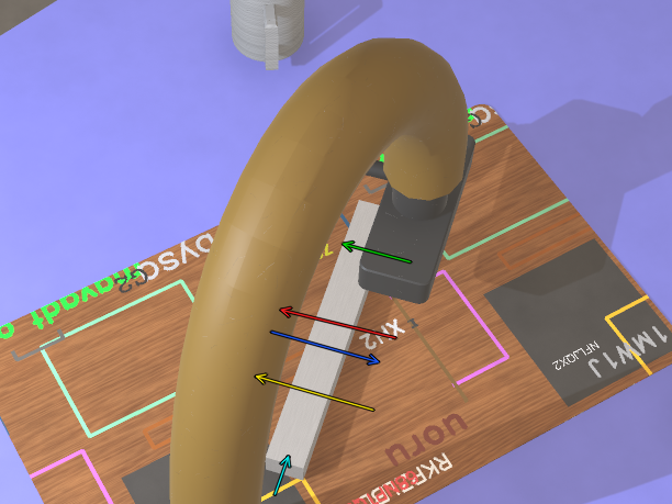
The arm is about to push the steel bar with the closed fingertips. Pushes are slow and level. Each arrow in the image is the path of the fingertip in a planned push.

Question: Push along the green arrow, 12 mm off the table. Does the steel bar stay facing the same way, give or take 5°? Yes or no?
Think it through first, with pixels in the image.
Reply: The push goes from [410, 262] to [343, 244].
In the image, it goes mostly left.
The center of mass is at [332, 333].
The push's line passes above the center of mass.
Pushing left, above the center of mass, turns it counterclockwise.
Answer: No
